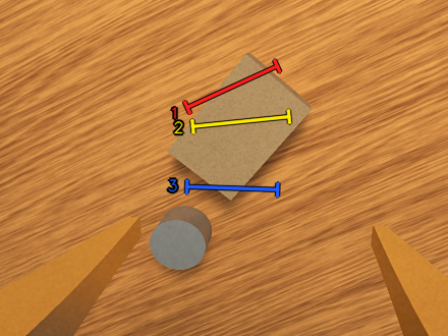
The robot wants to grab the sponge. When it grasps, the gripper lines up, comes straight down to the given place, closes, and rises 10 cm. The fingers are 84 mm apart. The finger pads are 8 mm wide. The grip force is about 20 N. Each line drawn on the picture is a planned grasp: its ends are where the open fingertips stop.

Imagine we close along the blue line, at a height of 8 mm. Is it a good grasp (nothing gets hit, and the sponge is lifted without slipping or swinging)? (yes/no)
no
